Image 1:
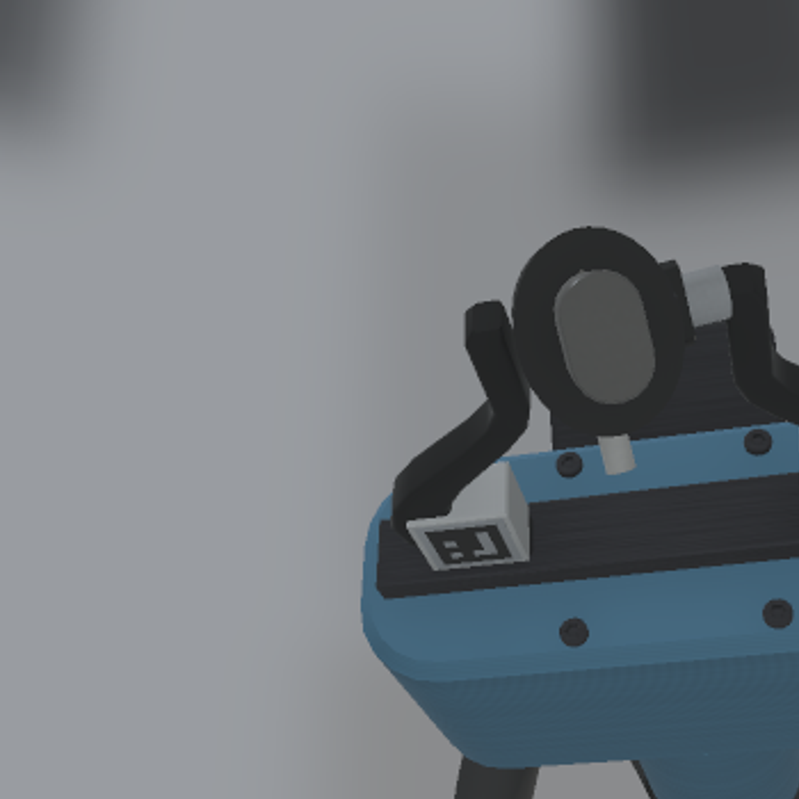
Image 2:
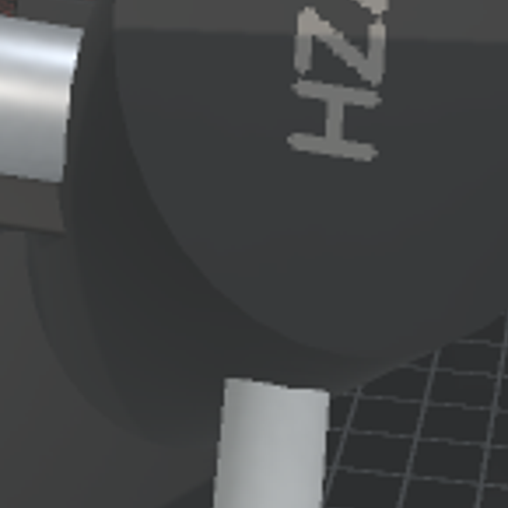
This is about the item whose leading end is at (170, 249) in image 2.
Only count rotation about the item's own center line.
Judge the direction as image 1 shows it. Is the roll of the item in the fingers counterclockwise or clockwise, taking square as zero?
Counterclockwise
